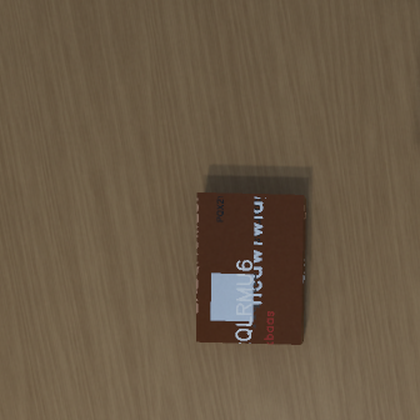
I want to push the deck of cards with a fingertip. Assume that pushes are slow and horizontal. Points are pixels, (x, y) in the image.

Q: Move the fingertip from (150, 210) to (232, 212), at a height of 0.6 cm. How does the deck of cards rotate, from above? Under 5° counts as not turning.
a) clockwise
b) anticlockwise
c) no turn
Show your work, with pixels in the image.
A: In the image, it goes mostly right.
The center of mass is at (251, 269).
The push's line passes above the center of mass.
Pushing right, above the center of mass, turns it clockwise.
Answer: a
